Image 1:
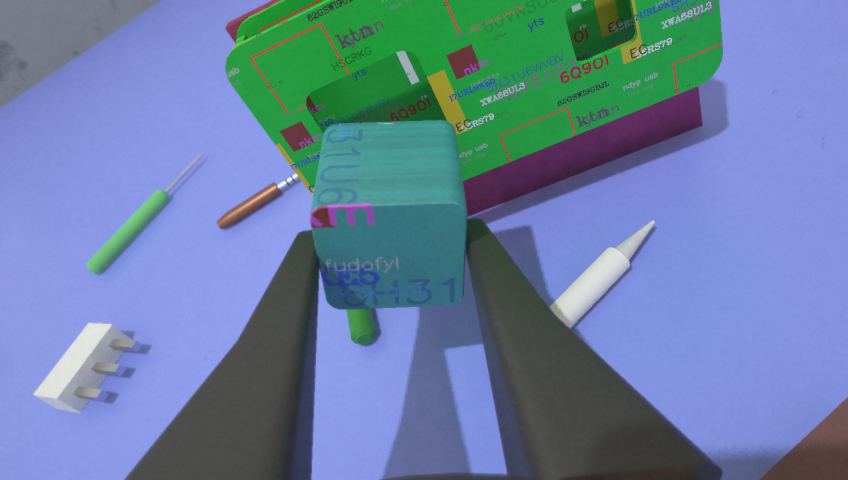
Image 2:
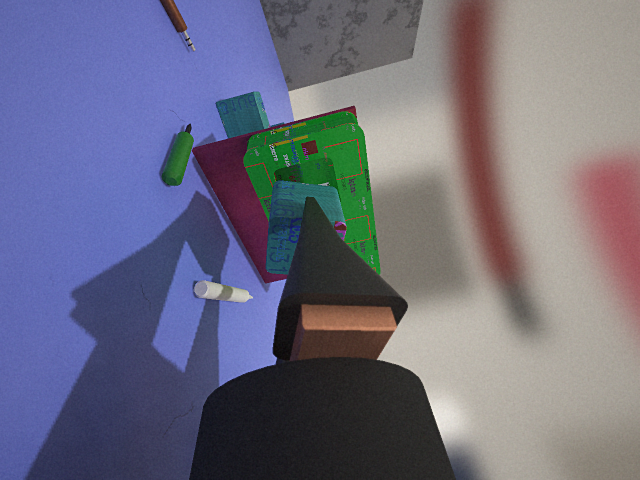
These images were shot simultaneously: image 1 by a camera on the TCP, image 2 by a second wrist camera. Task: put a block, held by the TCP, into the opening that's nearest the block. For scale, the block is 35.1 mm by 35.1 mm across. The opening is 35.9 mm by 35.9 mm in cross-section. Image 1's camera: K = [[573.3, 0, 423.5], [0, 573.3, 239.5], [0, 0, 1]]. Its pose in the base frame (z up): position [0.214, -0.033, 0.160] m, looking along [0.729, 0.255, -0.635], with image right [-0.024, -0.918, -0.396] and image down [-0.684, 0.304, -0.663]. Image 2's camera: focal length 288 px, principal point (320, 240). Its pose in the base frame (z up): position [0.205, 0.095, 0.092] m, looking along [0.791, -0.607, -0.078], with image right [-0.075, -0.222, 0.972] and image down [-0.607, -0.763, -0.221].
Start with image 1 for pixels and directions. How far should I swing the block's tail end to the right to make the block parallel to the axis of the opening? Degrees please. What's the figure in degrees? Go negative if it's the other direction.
3

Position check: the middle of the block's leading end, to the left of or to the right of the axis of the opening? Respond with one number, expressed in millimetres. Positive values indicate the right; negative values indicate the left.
1.7

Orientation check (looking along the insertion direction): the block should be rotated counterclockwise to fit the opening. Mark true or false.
True

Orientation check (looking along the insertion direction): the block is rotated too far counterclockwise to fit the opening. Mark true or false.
False

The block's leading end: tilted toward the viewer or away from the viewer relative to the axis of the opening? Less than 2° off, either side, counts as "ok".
ok

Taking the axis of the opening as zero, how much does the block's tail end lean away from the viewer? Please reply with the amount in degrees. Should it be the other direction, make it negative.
1

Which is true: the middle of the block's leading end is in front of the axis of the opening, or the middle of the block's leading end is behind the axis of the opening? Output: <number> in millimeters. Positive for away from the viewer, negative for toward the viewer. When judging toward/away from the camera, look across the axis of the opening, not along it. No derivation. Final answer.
4.7
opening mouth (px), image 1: (382, 122)
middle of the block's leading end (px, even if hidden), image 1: (392, 175)
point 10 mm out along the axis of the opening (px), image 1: (383, 139)
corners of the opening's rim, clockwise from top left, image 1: (299, 97), (412, 45), (458, 144), (357, 186)
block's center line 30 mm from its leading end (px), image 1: (392, 249)
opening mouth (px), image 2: (308, 188)
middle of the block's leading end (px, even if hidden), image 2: (302, 211)
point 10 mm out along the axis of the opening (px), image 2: (309, 197)
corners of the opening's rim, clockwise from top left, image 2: (271, 170), (331, 155), (341, 205), (289, 217)
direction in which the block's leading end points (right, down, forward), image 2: [-0.07, -0.62, 0.78]
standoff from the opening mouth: 21.7 mm
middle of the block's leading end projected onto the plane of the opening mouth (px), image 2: (300, 190)
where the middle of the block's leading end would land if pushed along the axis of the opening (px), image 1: (389, 134)

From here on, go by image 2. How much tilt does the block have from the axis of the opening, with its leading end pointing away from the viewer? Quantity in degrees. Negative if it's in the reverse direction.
3

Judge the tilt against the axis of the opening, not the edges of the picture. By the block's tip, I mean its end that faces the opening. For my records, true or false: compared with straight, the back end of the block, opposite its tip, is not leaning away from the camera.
True
